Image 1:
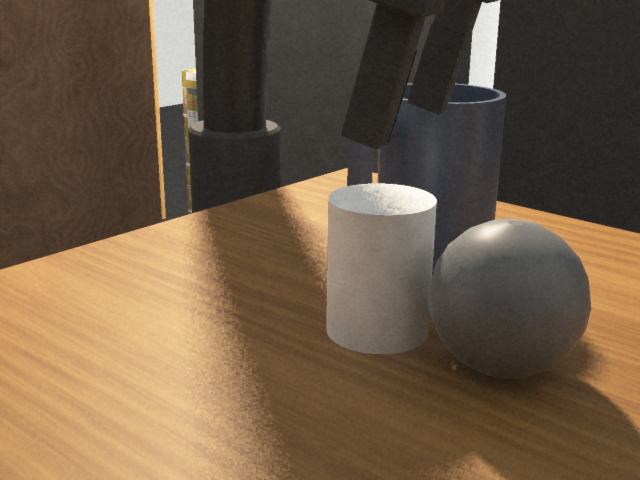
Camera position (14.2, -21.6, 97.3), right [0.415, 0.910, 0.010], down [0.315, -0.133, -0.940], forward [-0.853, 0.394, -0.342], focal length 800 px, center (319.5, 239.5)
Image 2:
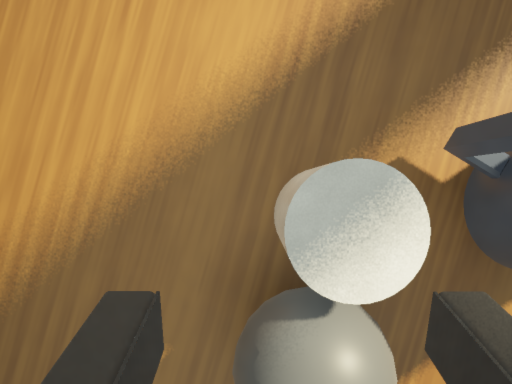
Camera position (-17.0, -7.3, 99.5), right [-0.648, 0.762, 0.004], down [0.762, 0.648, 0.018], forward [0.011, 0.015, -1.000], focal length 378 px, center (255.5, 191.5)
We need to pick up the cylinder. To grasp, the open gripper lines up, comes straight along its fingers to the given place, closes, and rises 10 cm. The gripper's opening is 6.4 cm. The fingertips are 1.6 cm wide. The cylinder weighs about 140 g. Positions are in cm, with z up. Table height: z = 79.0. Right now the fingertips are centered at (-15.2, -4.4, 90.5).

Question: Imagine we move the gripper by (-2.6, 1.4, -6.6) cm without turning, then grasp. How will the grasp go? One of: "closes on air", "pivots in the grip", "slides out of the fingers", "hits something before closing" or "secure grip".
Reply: secure grip
